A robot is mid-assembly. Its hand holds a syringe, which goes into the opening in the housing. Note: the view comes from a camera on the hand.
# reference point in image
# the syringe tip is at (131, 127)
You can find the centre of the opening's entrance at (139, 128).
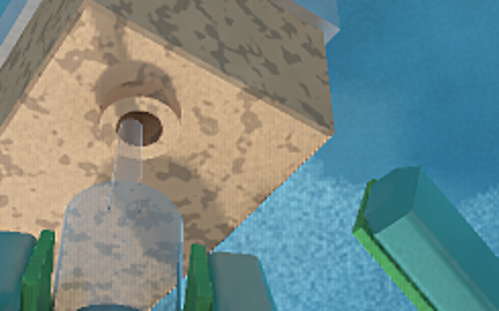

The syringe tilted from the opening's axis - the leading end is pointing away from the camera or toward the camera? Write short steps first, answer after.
If it were straight, the syringe would be seen about 40° from end-on
It's seen about 36° from end-on
Its rear end leans 40 - 36 = 4° toward the camera, so its leading end points away from the camera
Final answer: Away

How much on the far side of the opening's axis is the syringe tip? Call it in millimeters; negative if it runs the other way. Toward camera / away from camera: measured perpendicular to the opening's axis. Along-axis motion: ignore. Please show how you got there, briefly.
Leading end at (131, 127), opening at (139, 128)
Gap along the axis ≈ 0.6 mm
Pushed straight in, it lands at (131, 125)
Its miss has a component of 3.2 px toward the camera
Scale that way ≈ 5.79 px/mm
Offset = 3.2 / 5.79 = 0.6 mm
Final answer: -0.6

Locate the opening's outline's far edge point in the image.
(137, 146)

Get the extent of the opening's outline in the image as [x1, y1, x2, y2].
[116, 110, 162, 146]

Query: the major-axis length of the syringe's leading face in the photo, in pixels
23 px

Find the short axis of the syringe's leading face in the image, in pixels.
18 px

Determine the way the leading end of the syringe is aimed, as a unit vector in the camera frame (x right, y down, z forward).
[0.08, -0.71, 0.70]

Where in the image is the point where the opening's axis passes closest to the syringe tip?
(139, 131)
